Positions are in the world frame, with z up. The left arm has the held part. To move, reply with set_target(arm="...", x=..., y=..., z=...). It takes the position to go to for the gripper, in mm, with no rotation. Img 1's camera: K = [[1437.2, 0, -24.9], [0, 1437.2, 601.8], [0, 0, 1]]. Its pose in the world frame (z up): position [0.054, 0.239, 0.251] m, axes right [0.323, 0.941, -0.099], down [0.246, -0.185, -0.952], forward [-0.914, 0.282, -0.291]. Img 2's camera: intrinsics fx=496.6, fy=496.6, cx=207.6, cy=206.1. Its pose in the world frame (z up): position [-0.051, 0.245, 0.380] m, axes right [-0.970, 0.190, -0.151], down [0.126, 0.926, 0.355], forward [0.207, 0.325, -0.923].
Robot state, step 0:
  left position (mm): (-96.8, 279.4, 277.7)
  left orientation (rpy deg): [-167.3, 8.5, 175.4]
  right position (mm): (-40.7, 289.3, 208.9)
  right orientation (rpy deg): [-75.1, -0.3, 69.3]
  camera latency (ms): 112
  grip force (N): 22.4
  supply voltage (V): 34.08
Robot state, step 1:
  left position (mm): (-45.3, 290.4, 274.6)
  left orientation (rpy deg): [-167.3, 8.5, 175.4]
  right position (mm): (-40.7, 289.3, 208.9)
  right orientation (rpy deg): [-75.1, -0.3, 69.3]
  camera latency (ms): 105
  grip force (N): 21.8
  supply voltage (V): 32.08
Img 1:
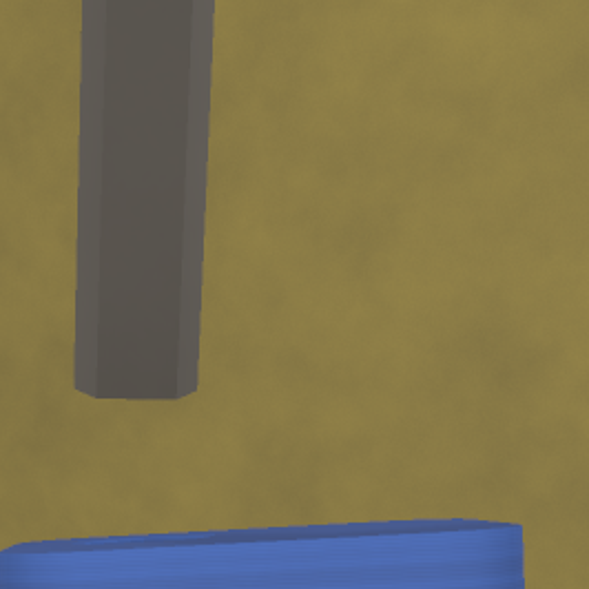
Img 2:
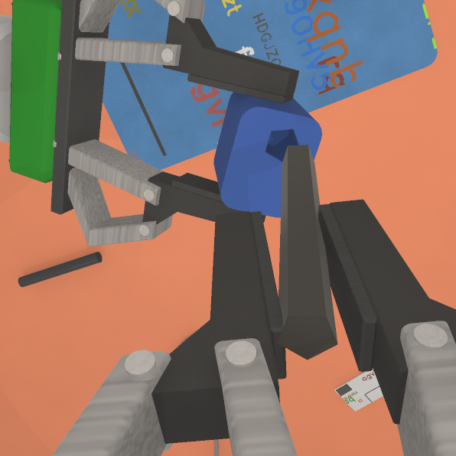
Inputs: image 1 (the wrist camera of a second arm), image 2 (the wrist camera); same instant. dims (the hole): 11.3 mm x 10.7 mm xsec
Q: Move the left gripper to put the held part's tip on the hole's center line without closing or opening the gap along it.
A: set_target(arm="left", x=-43.1, y=289.4, z=275.2)

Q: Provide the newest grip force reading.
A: 21.8 N

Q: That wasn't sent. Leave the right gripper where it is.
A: set_target(arm="right", x=-40.7, y=289.3, z=208.9)
